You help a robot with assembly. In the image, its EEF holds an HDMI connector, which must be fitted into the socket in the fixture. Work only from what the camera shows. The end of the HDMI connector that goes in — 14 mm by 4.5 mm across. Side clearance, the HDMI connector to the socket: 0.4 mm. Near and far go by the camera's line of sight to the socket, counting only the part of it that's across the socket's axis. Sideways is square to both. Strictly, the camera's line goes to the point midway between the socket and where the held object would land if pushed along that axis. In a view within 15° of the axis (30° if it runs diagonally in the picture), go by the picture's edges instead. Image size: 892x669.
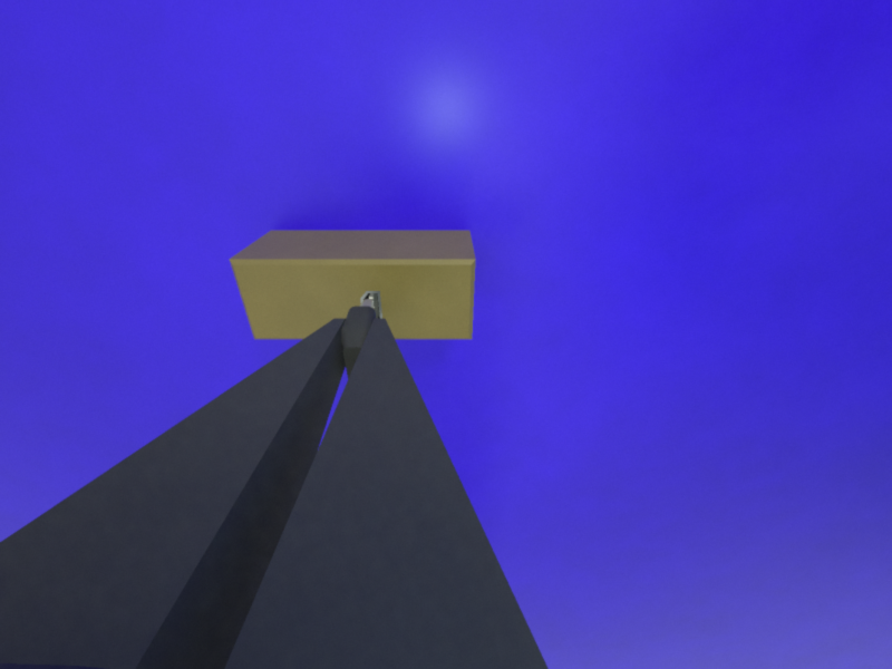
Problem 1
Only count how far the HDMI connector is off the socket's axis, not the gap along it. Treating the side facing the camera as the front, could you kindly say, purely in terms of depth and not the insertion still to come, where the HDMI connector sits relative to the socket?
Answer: In front of it
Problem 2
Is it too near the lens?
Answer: Yes
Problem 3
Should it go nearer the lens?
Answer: No
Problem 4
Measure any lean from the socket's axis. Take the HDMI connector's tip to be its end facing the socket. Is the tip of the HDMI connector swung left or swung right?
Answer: It's swung left.
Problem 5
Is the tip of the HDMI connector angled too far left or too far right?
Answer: Too far left
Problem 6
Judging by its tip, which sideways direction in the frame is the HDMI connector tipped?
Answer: Left
